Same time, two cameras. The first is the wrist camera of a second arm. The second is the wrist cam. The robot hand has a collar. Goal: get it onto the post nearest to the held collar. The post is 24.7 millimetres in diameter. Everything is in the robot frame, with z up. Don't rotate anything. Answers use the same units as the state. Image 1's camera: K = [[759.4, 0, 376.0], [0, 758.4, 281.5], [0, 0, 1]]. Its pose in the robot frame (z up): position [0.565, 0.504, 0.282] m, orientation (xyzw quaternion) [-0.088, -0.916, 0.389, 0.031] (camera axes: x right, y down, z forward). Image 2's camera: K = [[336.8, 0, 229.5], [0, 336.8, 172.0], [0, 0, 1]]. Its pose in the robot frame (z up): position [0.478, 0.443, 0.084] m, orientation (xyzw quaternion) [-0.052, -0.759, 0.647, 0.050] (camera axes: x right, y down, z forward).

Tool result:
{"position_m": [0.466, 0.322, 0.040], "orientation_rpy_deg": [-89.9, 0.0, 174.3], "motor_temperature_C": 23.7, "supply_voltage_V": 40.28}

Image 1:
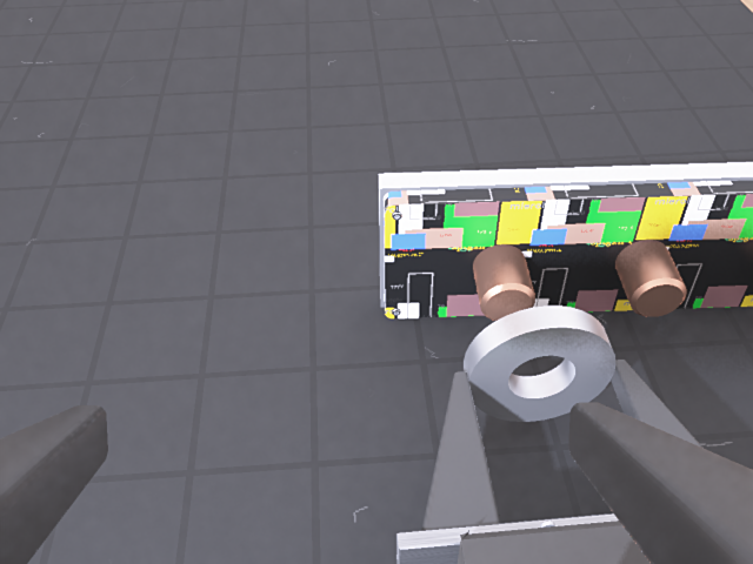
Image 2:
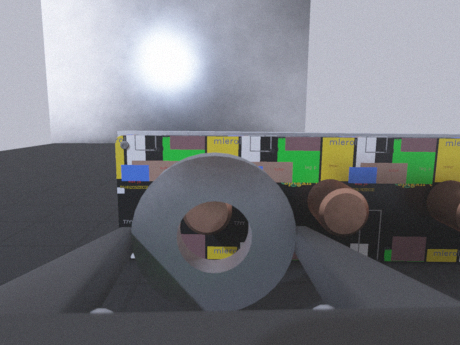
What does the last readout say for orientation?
[-89.9, 0.0, 174.3]
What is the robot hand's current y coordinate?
0.322 m
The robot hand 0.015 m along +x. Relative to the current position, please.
[0.015, 0.000, 0.000]
